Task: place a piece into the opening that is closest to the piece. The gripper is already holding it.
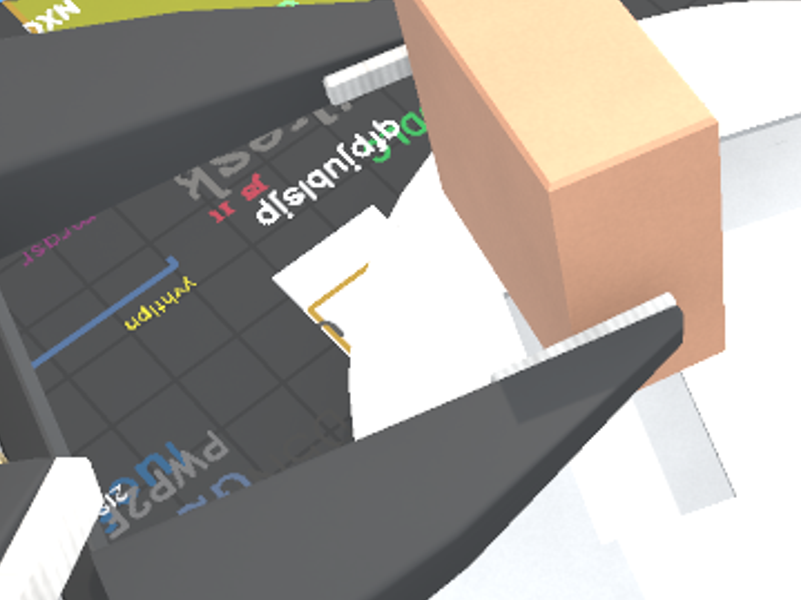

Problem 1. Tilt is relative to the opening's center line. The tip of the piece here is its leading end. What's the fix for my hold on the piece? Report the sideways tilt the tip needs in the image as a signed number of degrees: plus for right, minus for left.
-2°

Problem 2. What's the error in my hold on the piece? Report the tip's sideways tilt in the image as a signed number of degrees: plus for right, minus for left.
2°

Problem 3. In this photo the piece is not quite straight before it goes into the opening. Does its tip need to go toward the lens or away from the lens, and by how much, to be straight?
Away from the lens, 9°

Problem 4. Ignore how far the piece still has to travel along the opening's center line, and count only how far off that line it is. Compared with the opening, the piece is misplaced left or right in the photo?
Left

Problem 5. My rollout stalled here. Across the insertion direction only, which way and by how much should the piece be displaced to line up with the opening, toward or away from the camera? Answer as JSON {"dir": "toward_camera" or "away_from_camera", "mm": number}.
{"dir": "toward_camera", "mm": 1}

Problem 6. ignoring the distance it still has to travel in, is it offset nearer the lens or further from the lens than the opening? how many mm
further from the lens, 1 mm

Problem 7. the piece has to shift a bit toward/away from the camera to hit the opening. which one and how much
toward, 1 mm

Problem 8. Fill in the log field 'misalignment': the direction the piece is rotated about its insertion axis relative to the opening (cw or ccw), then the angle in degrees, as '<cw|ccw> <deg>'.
ccw 8

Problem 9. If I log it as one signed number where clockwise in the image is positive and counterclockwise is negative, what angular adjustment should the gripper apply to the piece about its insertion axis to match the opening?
8°

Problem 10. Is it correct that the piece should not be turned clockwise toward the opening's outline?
No
